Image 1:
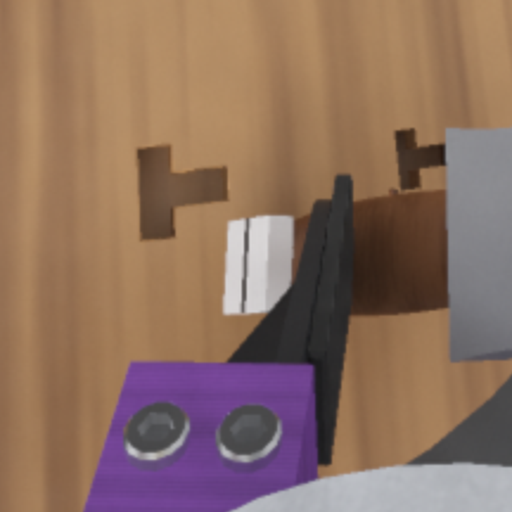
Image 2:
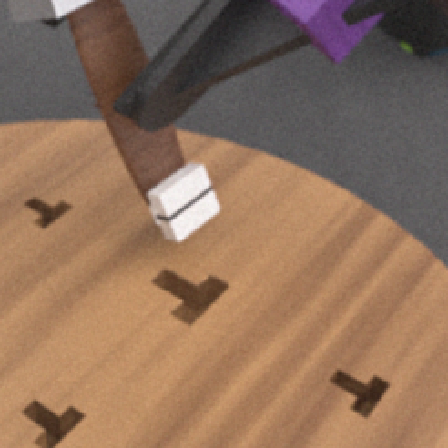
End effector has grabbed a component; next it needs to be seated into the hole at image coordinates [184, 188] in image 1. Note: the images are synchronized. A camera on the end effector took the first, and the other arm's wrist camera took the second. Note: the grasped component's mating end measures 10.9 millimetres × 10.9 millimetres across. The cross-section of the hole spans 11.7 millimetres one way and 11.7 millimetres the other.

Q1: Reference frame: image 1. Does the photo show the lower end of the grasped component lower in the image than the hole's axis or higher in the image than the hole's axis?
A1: Lower

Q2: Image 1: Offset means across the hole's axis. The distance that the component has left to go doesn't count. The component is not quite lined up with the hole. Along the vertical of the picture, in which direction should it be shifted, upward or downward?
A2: Upward

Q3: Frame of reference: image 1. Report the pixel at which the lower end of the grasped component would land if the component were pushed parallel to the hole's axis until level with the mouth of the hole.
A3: [257, 267]

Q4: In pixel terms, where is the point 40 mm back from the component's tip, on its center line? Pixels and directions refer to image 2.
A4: [100, 24]

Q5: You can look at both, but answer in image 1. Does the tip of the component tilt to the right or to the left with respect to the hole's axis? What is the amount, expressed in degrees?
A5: Left, 26°

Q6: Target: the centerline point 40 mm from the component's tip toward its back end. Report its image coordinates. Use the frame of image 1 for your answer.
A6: [462, 246]

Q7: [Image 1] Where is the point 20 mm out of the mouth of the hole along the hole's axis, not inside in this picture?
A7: [197, 183]

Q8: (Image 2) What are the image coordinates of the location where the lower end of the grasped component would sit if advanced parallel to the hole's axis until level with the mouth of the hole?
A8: [180, 232]

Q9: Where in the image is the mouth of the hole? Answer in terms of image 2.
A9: [183, 289]

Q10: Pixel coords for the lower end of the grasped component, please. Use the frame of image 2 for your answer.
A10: [181, 222]

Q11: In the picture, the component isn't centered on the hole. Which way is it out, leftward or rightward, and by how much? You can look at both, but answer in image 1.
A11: Rightward, 10 mm

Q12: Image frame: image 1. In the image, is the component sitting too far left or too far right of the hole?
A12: Right

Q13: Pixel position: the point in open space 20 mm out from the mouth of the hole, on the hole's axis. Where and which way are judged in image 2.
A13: [186, 202]

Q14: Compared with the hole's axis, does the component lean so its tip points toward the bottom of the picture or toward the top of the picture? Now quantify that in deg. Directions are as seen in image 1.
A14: Down, 4°

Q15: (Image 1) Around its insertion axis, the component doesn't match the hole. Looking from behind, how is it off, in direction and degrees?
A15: Clockwise by 8°

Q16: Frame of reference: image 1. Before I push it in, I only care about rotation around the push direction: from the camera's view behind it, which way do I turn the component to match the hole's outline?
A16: Counterclockwise

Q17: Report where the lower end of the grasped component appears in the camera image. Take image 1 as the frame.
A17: [259, 267]
